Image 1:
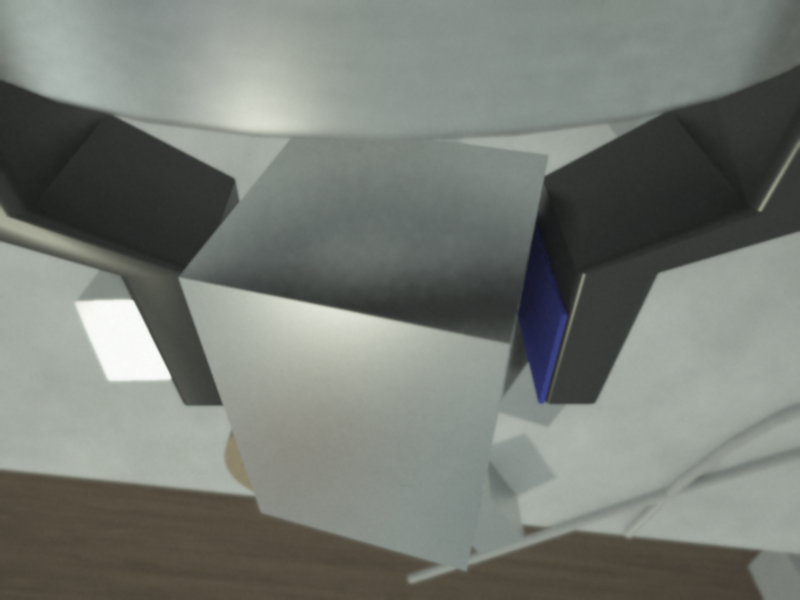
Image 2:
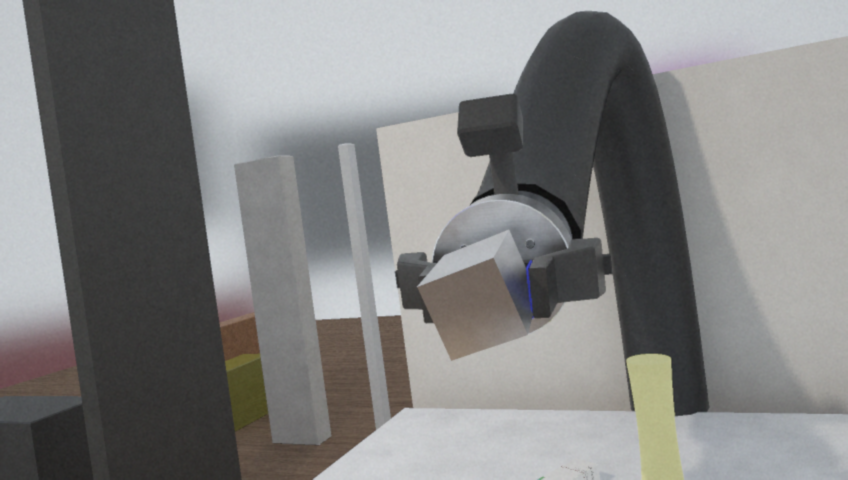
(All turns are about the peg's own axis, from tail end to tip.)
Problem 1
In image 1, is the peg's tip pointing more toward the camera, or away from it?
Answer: Away
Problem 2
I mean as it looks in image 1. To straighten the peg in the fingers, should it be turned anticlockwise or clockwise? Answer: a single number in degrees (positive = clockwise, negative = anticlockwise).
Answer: -17
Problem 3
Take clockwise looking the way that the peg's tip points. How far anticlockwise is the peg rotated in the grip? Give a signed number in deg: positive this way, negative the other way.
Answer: -17
